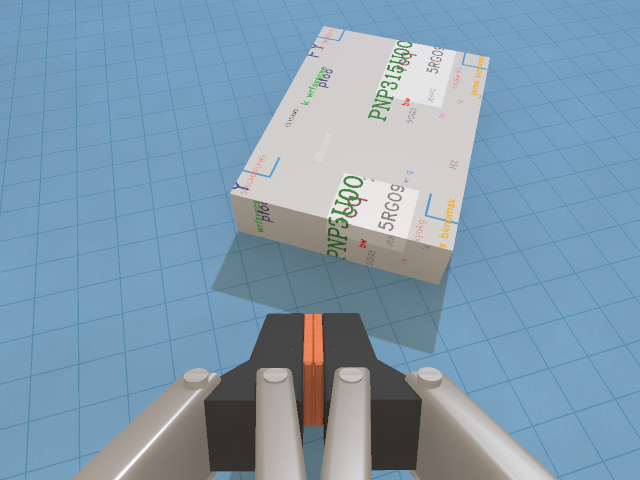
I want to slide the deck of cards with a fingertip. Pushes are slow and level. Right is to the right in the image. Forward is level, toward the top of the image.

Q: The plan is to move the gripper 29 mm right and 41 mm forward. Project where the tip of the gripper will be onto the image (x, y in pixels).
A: (409, 216)

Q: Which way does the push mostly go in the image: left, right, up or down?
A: up

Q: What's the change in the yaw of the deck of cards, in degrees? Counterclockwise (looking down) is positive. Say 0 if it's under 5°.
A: 18
